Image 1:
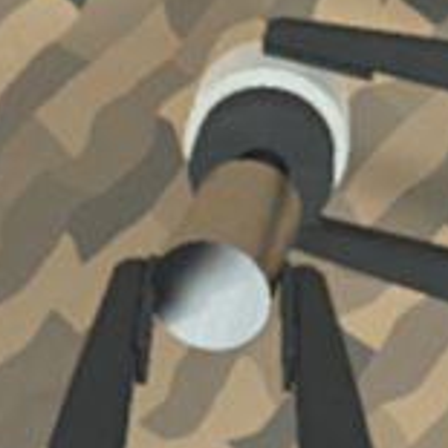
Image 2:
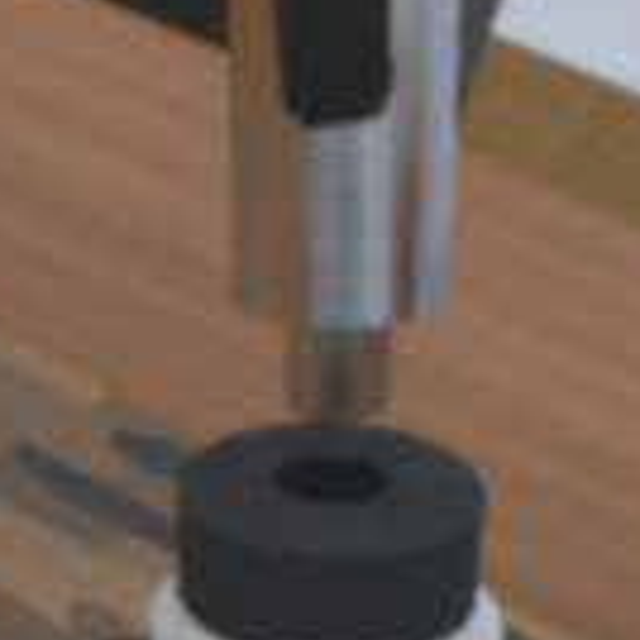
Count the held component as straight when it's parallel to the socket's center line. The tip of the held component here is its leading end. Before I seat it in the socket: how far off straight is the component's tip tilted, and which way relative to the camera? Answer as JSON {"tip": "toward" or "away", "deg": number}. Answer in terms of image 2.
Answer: {"tip": "toward", "deg": 6}
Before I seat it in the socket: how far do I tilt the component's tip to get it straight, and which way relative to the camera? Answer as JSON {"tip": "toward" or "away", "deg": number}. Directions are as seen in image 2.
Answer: {"tip": "away", "deg": 6}
